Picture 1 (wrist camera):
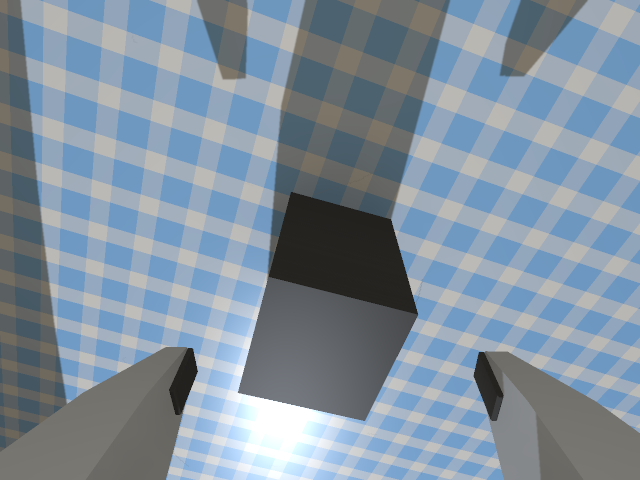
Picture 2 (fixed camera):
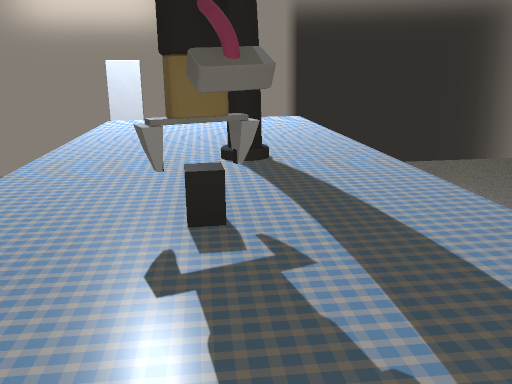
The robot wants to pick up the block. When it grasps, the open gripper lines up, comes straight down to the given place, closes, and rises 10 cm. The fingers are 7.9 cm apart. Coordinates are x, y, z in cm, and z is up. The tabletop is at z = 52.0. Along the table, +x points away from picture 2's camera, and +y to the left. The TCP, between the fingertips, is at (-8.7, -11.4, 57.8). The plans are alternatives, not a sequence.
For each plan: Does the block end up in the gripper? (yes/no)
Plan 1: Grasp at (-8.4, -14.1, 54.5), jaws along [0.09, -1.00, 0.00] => no
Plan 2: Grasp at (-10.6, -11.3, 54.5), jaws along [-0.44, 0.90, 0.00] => yes
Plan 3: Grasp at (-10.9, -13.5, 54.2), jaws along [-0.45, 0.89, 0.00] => yes
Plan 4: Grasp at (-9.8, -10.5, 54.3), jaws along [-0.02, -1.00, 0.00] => yes
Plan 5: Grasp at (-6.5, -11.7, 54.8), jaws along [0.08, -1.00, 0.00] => yes
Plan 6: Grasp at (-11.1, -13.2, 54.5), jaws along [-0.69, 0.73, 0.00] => no
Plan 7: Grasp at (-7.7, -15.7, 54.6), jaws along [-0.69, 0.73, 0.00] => no
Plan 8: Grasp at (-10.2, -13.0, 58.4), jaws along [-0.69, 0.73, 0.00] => no
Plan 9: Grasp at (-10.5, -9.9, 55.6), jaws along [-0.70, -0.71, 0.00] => no
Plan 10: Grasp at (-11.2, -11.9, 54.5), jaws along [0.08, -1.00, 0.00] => yes
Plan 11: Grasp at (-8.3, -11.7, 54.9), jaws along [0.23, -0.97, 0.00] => yes
